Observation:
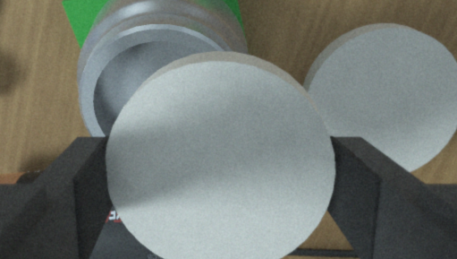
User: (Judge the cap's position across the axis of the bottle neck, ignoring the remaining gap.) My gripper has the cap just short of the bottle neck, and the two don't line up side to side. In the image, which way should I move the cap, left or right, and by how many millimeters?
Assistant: Left, 17.3 mm
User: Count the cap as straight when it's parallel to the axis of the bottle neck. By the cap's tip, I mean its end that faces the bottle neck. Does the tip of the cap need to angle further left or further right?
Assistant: Further left
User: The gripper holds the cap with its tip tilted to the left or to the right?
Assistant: The tip is tilted to the right.
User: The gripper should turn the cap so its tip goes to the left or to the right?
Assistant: So the tip goes to the left.
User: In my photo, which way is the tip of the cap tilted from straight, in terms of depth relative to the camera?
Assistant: Away from the camera
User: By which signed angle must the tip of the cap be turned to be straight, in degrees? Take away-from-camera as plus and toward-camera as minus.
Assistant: -12°
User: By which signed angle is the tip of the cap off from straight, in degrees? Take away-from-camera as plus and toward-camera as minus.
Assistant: +12°
